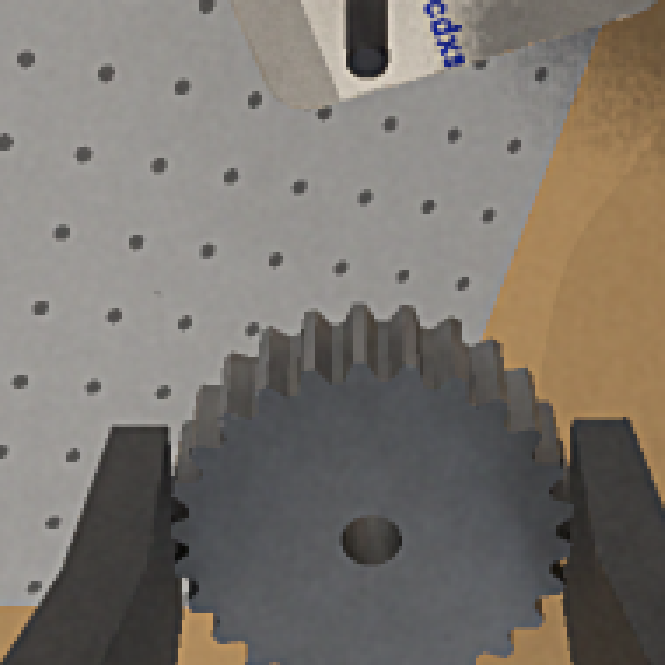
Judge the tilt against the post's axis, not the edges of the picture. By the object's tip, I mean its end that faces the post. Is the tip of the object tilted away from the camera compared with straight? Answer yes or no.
yes
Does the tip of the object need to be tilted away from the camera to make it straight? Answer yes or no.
no
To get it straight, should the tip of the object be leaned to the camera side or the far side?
Lean it 12° to the camera side.
